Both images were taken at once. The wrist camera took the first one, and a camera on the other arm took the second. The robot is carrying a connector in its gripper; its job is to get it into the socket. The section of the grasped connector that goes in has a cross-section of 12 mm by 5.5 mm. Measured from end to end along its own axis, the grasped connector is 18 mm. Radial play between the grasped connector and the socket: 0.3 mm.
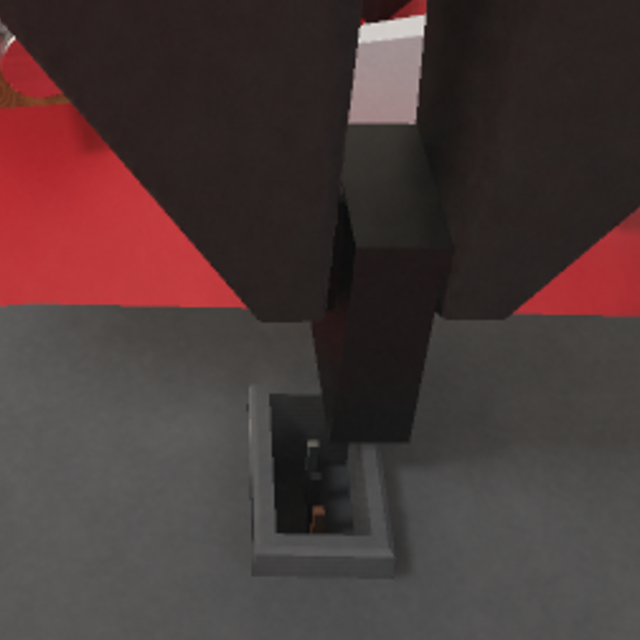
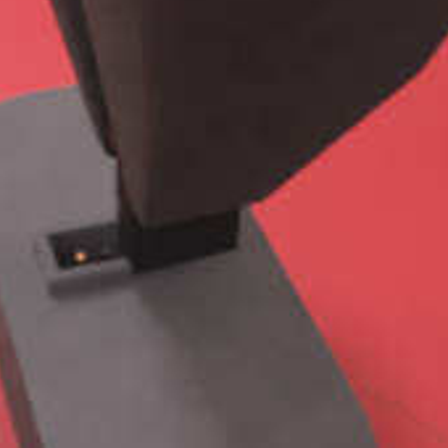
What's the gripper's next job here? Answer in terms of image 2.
Roll the connector 3° clockwise, as seen from its rear end. Shift the connector 7.9 mm left and 1.0 mm farther from the camera. Then push it straight in.
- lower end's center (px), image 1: (357, 383)
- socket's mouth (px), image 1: (317, 460)
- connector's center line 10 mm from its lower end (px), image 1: (373, 276)
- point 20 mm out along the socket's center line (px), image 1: (340, 221)
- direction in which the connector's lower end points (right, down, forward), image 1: [-0.04, 0.82, 0.57]
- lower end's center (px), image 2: (177, 247)
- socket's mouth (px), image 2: (106, 242)
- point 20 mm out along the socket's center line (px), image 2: (105, 100)
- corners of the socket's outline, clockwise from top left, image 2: (45, 234), (152, 214), (168, 249), (58, 270)
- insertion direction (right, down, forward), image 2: [0.08, 0.77, 0.64]
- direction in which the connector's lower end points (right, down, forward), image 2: [0.10, 0.75, 0.66]
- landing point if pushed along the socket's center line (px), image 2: (177, 249)
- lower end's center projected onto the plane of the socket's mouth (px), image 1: (356, 386)
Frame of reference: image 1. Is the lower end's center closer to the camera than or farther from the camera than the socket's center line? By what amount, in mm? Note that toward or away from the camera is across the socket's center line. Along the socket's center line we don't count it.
7.6 mm farther
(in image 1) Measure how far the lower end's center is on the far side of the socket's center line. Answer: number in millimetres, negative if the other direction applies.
+7.6
